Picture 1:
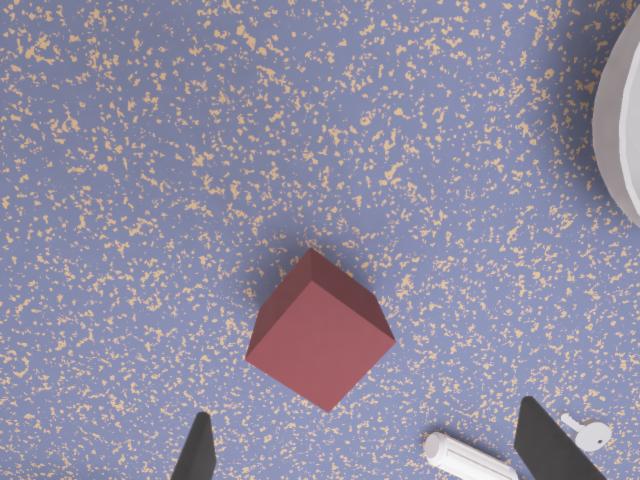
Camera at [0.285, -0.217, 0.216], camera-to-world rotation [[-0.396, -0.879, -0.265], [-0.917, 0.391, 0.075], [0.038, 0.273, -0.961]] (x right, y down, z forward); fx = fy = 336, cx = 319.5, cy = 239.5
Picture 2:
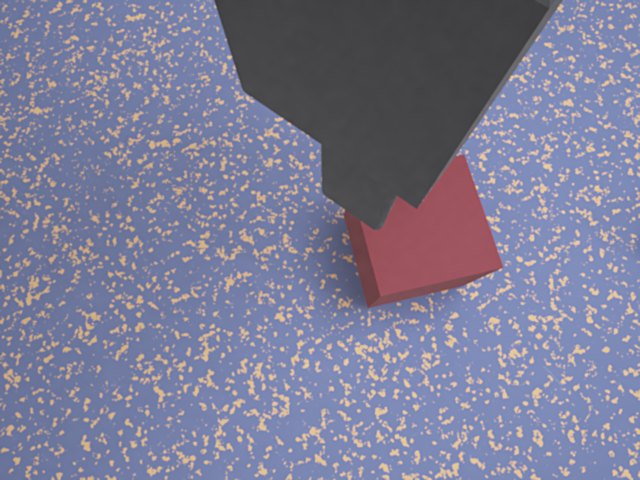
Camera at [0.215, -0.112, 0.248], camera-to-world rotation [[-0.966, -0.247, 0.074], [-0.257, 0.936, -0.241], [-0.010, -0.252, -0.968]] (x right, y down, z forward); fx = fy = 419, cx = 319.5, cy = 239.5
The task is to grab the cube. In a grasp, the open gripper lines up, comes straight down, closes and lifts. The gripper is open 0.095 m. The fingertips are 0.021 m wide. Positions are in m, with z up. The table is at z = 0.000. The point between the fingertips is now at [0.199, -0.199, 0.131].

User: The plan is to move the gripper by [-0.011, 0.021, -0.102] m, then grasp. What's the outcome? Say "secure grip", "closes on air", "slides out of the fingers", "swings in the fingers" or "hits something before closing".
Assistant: secure grip

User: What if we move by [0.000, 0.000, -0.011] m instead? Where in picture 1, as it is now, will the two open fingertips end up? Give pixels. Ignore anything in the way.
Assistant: [222, 410] and [497, 397]

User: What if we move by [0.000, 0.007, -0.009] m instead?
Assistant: [203, 421] and [480, 408]

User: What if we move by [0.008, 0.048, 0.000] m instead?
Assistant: [64, 471] and [364, 455]

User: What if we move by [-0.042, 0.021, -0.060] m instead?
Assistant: [248, 413] and [428, 404]
